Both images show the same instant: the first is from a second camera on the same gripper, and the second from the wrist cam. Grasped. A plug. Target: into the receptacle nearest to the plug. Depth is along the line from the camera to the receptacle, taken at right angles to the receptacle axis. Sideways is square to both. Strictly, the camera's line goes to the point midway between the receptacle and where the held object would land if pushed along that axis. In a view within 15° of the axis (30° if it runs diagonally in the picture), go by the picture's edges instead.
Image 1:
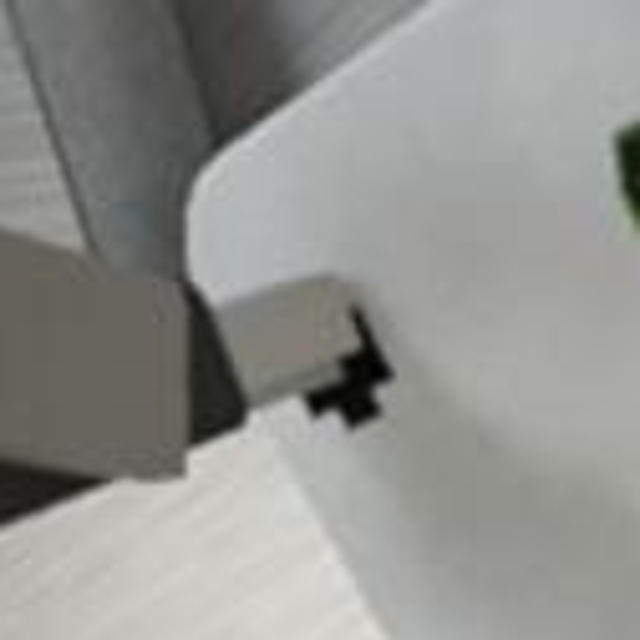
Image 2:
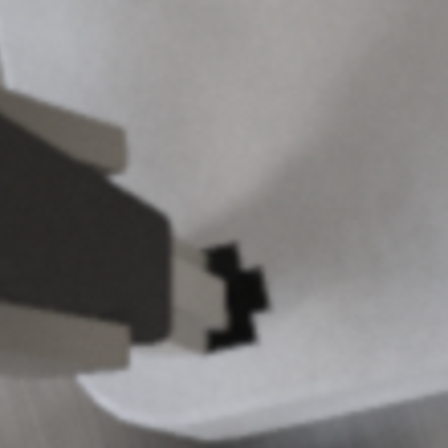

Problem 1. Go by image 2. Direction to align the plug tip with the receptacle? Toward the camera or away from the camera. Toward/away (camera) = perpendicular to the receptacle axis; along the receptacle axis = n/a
toward
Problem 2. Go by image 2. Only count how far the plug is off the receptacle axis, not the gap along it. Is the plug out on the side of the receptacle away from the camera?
Yes
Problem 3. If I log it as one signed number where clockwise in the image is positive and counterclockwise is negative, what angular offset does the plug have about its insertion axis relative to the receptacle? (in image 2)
12.1°
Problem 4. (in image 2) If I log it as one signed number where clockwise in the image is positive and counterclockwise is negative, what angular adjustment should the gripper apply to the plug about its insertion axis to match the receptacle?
-12.1°
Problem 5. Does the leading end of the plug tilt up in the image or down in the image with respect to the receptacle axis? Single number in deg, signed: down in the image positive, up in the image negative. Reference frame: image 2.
-0.4
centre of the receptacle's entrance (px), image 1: x=334, y=364
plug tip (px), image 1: x=301, y=318
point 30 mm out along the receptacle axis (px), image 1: x=68, y=469
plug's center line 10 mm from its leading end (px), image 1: x=219, y=347
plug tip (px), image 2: x=178, y=305
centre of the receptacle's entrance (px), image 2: x=219, y=298
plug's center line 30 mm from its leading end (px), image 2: x=38, y=243
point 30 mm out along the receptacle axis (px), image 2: x=91, y=231
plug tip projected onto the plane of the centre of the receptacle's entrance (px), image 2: x=181, y=307
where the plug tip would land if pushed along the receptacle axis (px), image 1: x=308, y=315
